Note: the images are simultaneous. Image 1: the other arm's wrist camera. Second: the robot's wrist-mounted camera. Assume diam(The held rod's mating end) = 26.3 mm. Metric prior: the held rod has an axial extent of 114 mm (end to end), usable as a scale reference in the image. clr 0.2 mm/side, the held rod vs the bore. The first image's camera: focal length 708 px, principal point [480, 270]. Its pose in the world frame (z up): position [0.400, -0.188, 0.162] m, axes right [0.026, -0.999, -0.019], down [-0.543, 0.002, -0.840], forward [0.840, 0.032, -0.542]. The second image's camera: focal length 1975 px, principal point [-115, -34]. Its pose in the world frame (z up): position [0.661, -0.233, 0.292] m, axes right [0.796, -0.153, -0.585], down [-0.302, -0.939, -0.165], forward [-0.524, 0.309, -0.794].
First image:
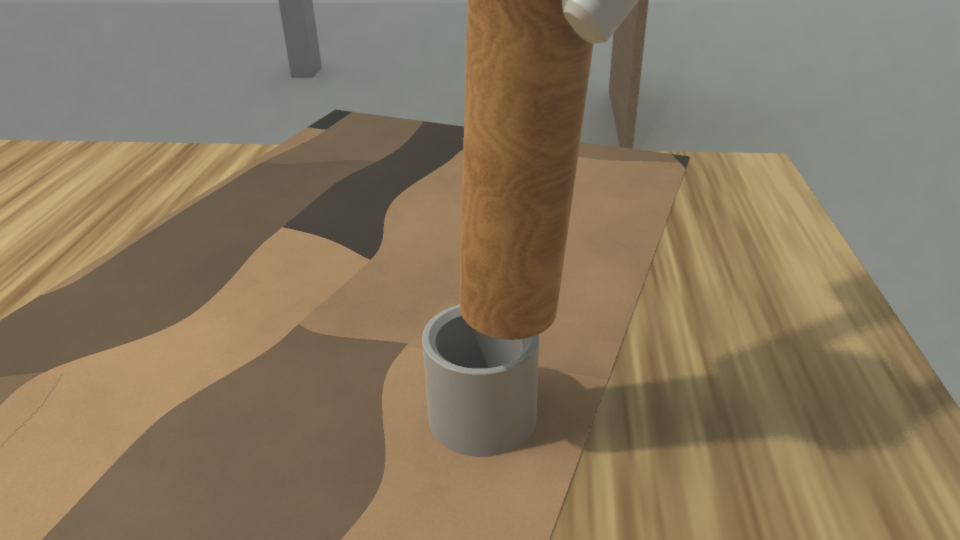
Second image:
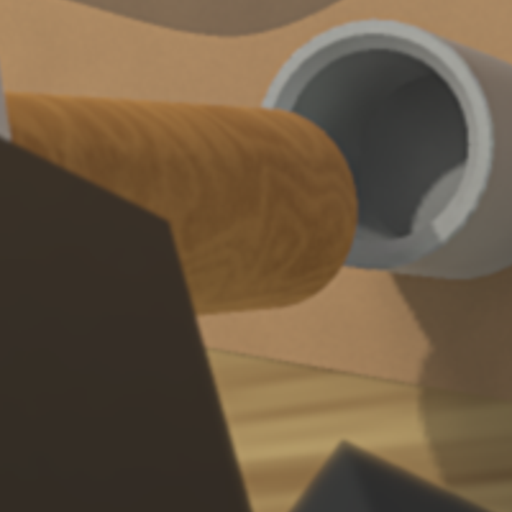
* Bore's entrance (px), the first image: [480, 334]
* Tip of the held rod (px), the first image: [508, 306]
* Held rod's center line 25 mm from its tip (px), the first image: [514, 229]
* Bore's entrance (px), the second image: [368, 143]
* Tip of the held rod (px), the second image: [265, 207]
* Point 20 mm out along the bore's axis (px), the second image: [308, 128]
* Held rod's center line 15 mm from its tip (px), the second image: [207, 208]
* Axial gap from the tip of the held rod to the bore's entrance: 17.0 mm
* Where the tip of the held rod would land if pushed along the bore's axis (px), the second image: [318, 216]
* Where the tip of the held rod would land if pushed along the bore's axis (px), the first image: [507, 355]
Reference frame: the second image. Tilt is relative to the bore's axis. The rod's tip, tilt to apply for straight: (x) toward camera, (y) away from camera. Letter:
y
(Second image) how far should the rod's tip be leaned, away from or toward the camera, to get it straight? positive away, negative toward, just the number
+3°
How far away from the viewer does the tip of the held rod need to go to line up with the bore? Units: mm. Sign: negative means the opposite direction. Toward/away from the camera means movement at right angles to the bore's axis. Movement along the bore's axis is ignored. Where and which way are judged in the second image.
-5.3
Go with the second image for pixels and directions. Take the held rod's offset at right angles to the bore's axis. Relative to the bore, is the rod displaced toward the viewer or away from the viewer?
Away from the viewer
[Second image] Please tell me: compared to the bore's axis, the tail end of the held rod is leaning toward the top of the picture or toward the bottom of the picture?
Down
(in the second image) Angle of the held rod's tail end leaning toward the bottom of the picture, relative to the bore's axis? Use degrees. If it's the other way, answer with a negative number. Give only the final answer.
5
